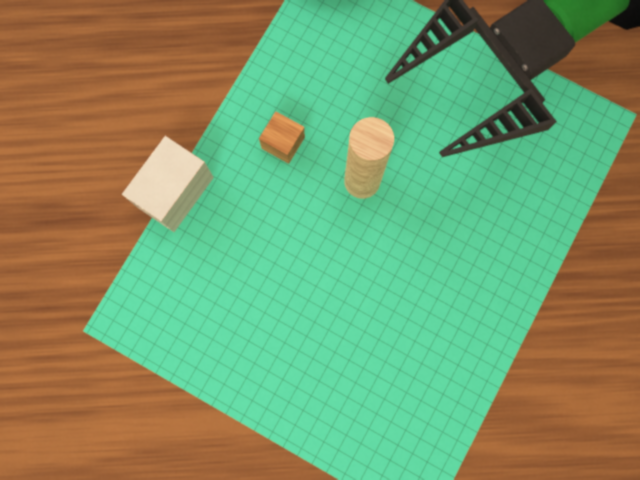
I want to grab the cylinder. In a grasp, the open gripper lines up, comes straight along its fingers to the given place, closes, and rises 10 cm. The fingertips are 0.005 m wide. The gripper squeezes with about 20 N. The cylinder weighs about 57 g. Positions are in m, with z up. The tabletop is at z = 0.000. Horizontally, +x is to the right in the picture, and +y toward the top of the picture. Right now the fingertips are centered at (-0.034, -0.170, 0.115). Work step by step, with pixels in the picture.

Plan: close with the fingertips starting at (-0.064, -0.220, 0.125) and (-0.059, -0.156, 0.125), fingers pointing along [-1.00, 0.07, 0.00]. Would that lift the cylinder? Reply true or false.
Open fingertips: (374, 179) and (380, 94)
Their height above the table: 0.125 m
Way in: clear.
Between the pads: nothing. They close 0.003 m to the side of it.
Answer: false
